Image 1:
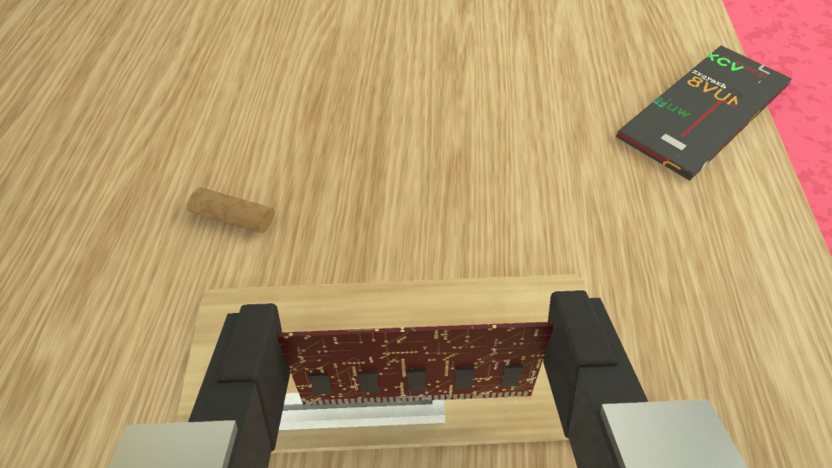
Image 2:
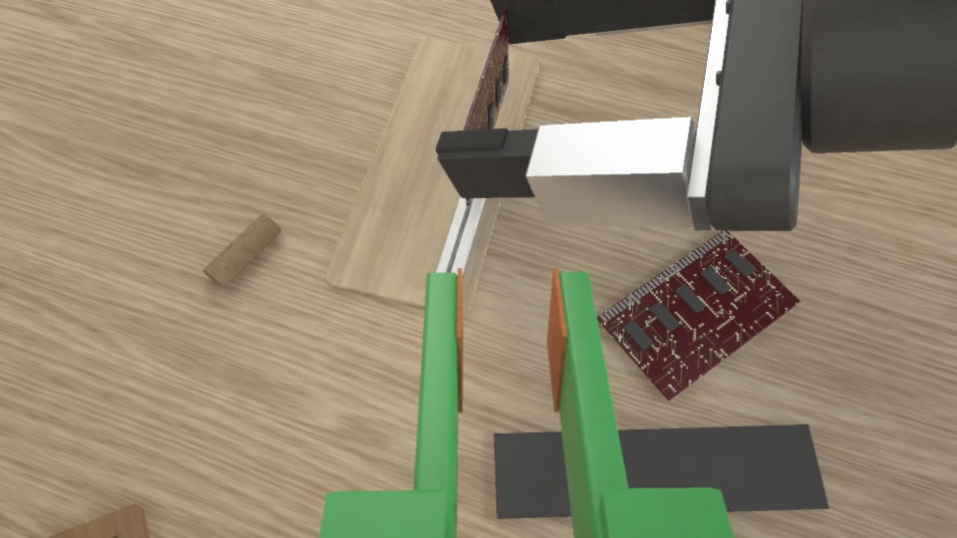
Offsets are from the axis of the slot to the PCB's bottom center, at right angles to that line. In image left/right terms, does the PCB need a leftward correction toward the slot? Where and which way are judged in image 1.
Yes
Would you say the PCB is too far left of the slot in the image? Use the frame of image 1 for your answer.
No
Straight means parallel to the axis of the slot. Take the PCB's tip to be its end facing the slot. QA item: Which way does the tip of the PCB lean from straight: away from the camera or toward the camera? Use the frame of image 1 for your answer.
The tip leans 2° toward the camera.
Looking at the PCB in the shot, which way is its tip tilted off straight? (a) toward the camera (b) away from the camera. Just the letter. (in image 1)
a
